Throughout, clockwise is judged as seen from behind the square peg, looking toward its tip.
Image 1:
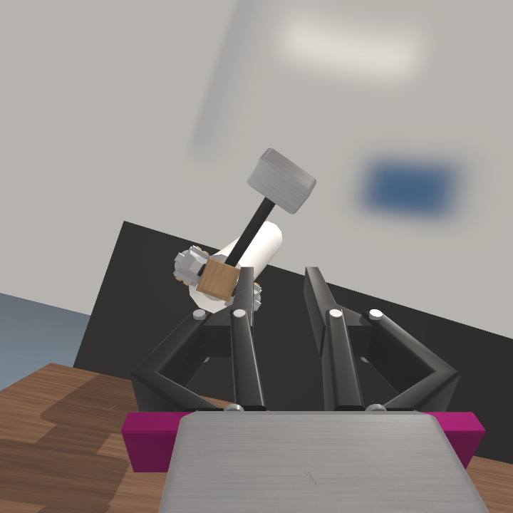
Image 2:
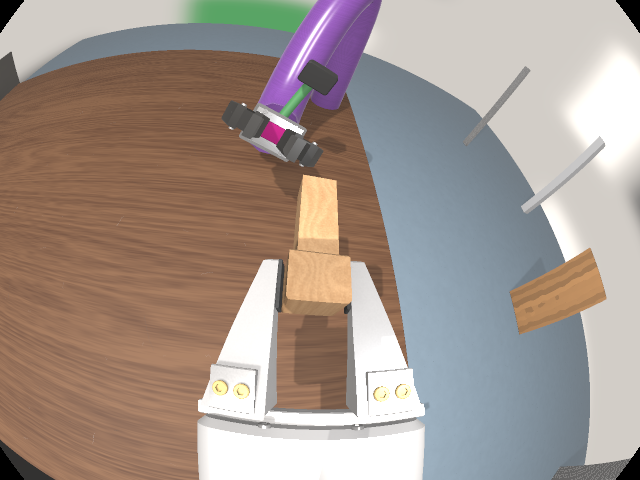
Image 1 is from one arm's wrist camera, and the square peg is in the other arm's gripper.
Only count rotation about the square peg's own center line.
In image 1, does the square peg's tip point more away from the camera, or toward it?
toward
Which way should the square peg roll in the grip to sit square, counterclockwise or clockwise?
counterclockwise
